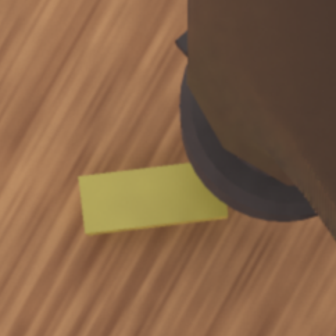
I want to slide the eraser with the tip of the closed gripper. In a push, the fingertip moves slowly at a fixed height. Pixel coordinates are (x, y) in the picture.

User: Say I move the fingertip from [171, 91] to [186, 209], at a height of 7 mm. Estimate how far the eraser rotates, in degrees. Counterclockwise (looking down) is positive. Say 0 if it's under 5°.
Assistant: -44
